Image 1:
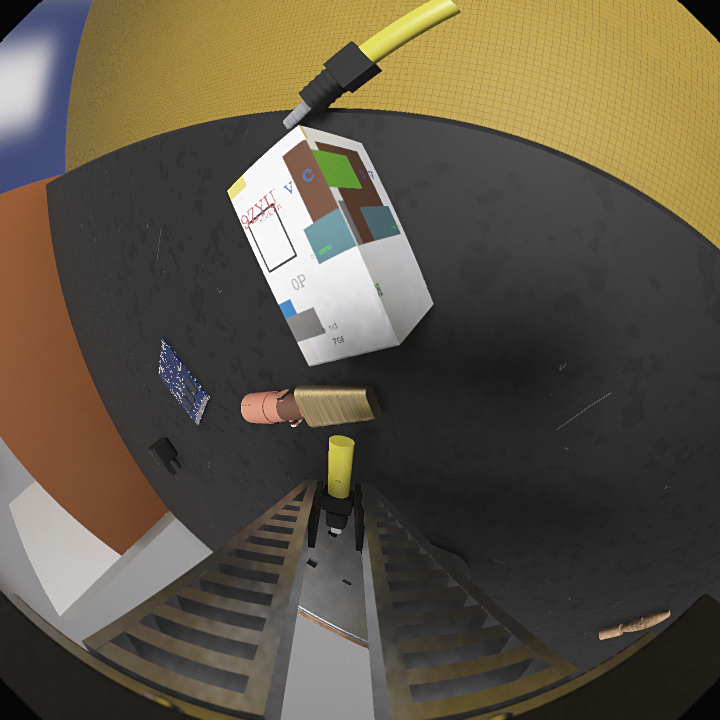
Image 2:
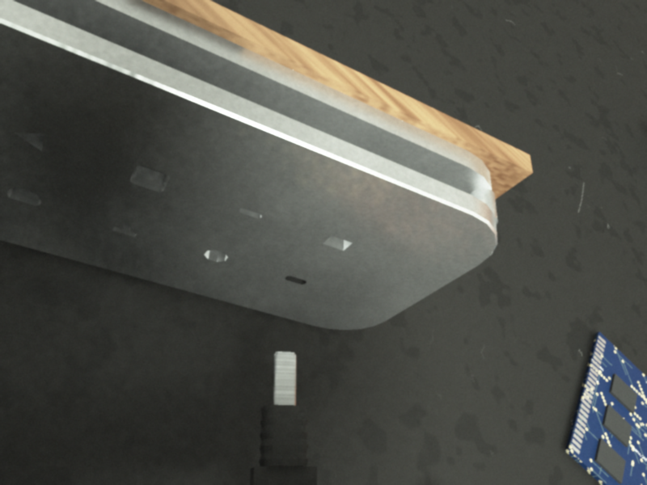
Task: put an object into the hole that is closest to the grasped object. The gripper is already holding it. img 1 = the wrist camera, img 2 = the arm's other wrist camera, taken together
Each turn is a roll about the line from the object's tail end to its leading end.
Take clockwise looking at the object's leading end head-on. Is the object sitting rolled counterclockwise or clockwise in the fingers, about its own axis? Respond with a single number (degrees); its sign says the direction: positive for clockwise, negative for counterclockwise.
-12
